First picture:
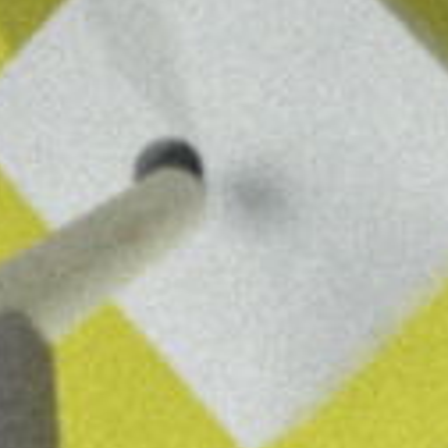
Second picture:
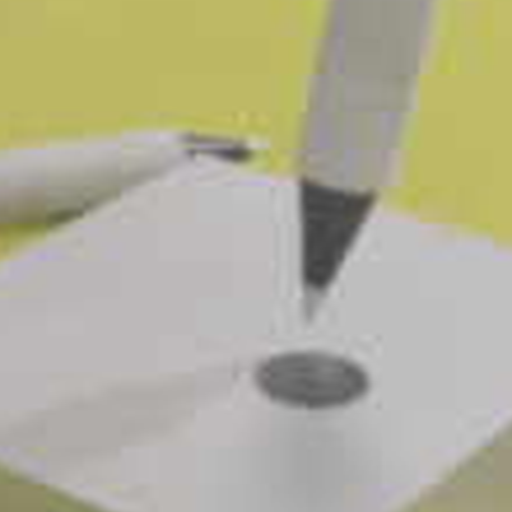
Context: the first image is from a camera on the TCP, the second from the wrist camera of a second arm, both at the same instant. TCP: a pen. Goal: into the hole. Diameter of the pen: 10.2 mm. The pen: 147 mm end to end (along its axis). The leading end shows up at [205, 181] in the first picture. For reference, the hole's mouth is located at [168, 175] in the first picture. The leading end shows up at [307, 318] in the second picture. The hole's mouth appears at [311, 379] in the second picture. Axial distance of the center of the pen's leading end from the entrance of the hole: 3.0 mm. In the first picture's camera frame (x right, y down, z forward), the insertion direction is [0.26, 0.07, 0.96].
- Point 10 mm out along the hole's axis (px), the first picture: [142, 175]
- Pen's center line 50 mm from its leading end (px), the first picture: [79, 267]
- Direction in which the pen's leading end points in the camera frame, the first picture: [0.20, -0.11, 0.97]
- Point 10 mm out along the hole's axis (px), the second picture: [316, 288]
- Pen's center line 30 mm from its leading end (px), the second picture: [375, 32]
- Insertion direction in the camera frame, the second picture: [0.01, 0.87, 0.49]
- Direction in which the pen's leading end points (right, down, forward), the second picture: [-0.17, 0.90, 0.41]
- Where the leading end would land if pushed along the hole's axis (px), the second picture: [305, 344]
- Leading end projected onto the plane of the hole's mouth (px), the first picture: [212, 181]
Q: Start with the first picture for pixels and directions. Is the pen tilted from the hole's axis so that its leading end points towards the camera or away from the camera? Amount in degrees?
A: Away, 3°
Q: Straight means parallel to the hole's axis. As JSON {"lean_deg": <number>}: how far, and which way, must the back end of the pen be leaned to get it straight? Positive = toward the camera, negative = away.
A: {"lean_deg": -3}
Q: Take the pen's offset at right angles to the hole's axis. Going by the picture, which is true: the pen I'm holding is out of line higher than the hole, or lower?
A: lower
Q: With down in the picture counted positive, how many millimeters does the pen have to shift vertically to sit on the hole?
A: -1 mm
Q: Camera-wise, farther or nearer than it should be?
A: Nearer
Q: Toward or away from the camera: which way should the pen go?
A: Away from the camera
